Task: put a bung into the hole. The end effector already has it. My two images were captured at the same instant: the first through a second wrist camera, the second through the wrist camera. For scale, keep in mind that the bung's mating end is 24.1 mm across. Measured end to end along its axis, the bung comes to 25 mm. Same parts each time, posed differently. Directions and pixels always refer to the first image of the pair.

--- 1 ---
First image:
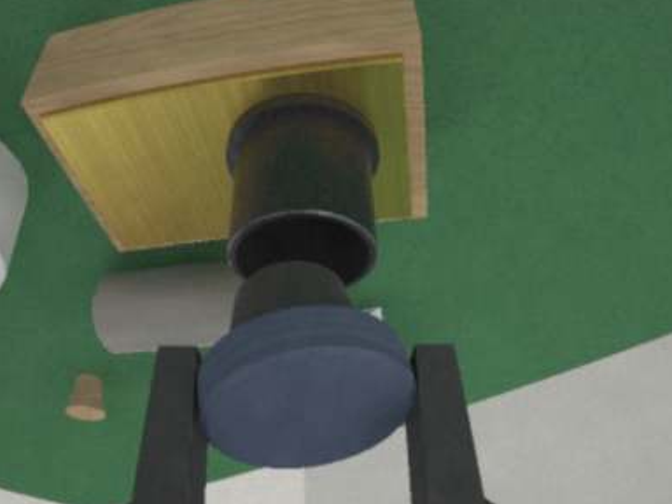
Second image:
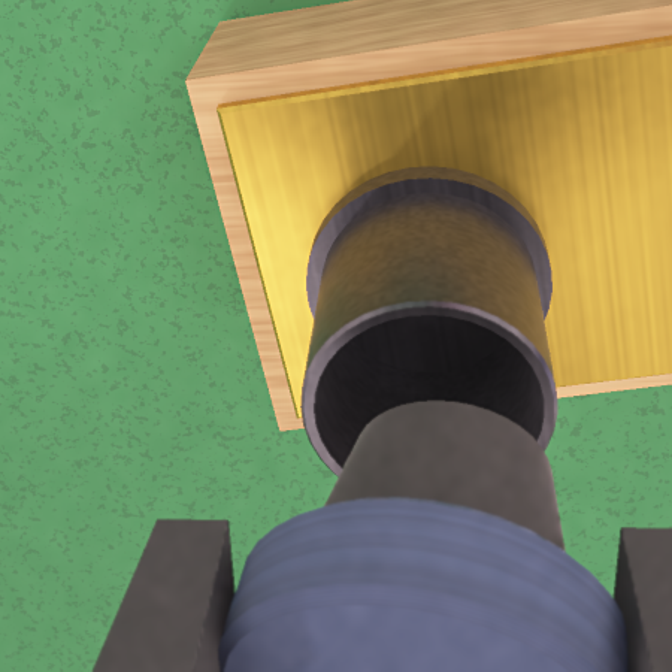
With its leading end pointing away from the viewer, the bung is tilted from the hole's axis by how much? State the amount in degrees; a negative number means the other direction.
11.2

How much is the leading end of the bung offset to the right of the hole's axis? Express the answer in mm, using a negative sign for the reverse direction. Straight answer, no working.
-2.4

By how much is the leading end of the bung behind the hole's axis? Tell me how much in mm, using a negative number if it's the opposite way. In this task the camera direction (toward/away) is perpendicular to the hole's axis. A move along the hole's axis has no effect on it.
0.3
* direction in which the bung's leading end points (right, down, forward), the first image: [-0.17, -0.76, 0.63]
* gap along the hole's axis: 8.9 mm

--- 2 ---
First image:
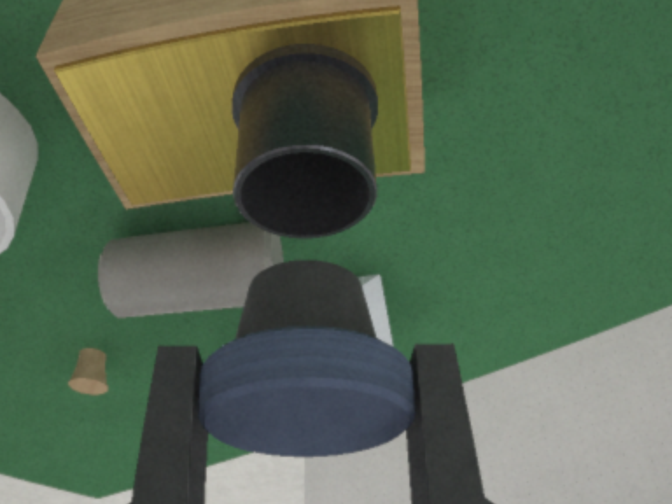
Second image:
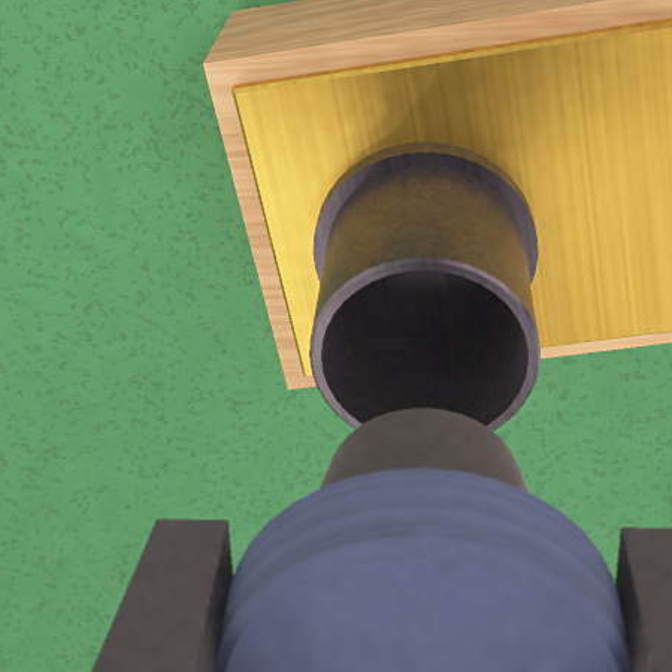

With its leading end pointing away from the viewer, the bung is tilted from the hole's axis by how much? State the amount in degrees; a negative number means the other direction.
0.0

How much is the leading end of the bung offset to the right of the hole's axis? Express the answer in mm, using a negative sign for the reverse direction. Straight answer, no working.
0.0

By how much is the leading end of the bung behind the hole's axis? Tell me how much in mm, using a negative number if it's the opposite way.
0.0
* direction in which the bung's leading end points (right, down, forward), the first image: [-0.03, -0.88, 0.48]
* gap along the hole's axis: 21.4 mm

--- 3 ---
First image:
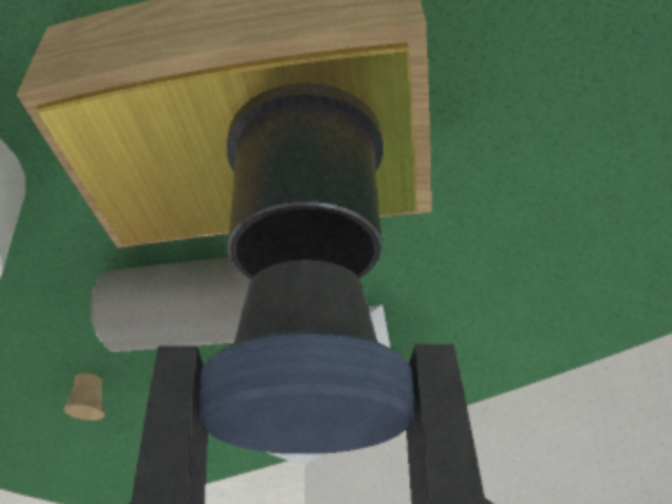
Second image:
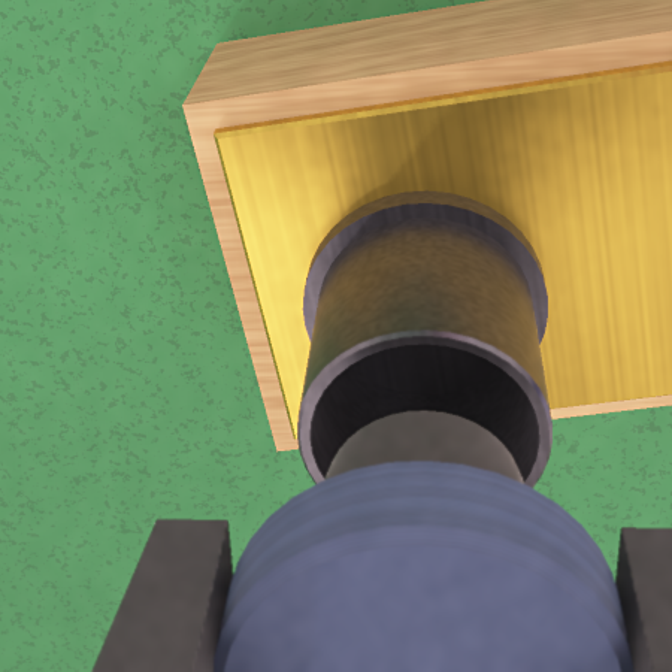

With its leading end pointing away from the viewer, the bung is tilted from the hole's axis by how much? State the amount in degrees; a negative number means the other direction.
-2.5

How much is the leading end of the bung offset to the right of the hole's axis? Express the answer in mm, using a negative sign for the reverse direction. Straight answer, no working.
0.0

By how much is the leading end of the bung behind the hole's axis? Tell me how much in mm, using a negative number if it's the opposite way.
0.0
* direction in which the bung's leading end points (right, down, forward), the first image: [-0.03, -0.90, 0.44]
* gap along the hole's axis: 7.8 mm

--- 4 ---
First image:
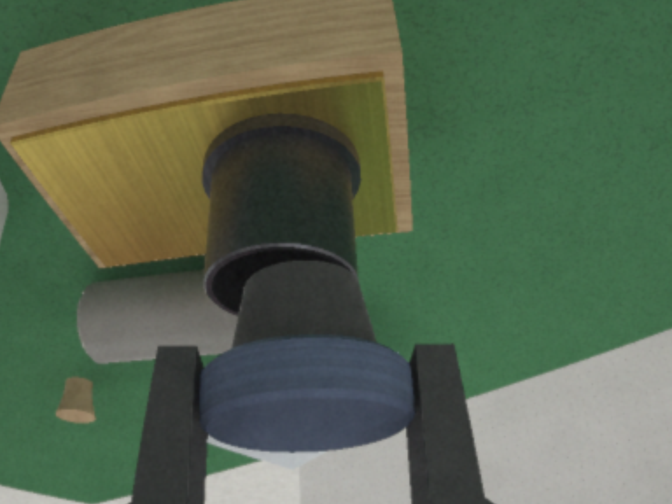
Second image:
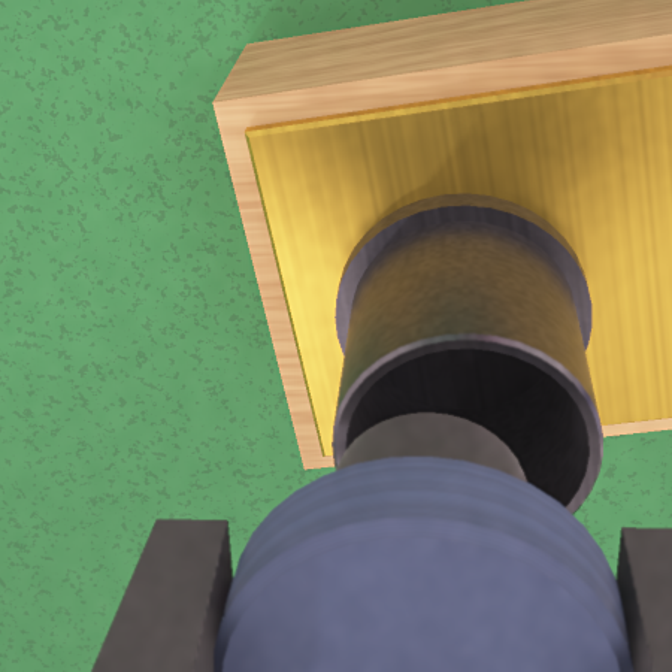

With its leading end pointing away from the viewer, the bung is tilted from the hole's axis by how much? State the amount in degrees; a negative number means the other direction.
-2.4

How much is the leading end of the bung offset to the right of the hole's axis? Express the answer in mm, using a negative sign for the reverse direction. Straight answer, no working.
3.6

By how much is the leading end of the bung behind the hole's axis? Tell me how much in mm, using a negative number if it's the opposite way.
-3.7
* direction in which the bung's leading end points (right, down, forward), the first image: [-0.06, -0.91, 0.42]
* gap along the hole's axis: 2.3 mm

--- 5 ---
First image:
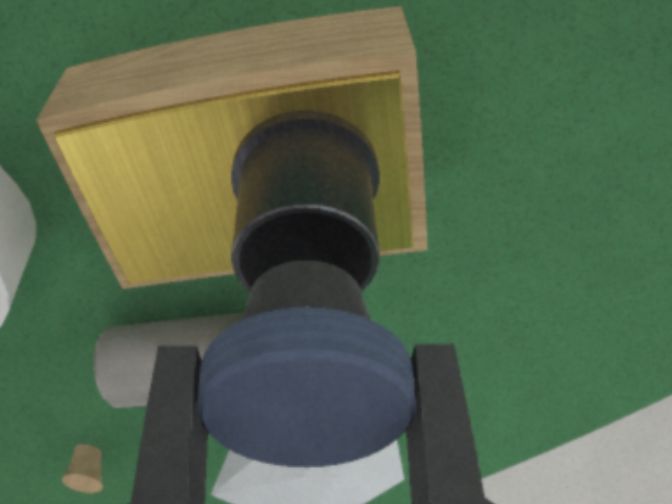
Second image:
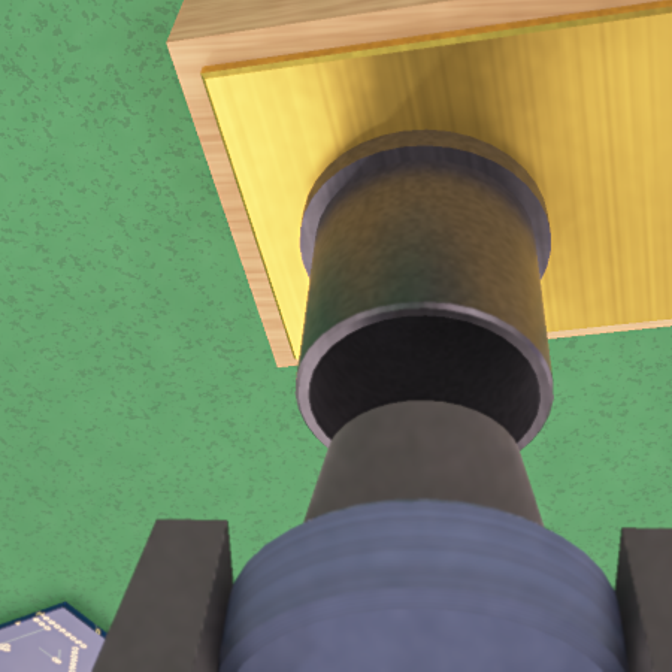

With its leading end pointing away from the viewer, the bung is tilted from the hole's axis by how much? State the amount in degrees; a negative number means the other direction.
0.0

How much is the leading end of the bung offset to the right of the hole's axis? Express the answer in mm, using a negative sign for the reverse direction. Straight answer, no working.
0.0

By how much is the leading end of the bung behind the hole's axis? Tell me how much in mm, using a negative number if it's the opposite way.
0.2
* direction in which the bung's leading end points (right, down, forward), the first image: [-0.03, -0.77, 0.64]
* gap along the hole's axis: 9.0 mm

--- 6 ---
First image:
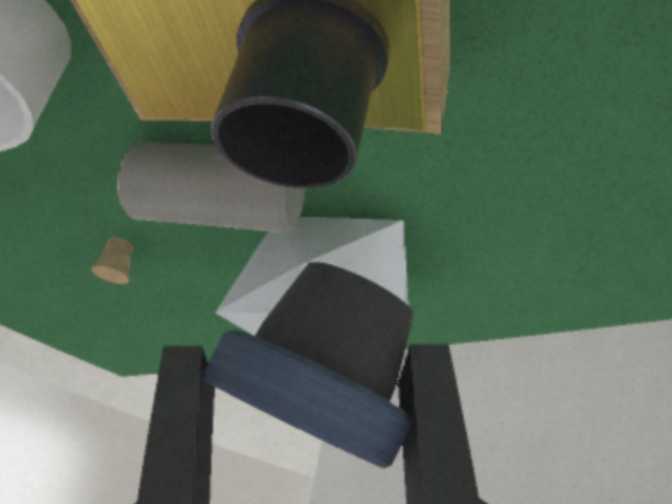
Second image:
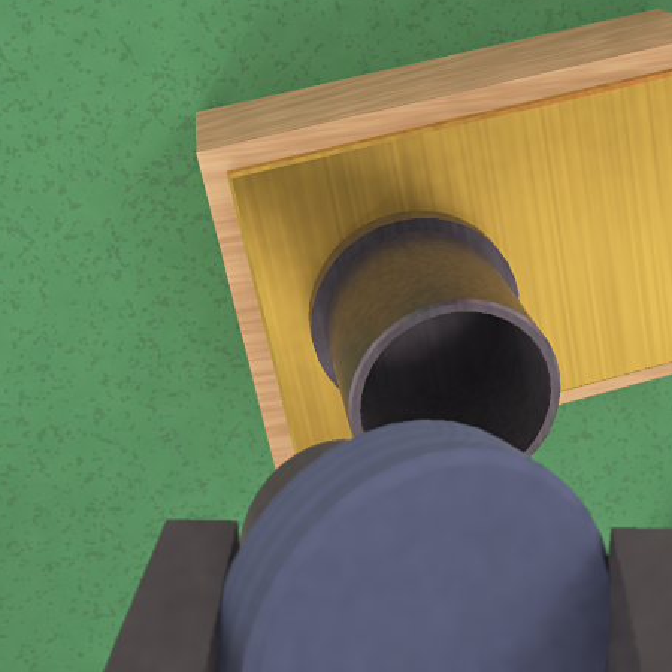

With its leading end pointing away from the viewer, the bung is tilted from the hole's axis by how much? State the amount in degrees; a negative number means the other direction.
-11.9

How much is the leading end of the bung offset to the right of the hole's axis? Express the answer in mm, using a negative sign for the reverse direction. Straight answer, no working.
18.9
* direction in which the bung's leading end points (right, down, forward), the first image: [0.43, -0.89, 0.16]
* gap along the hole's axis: 25.0 mm
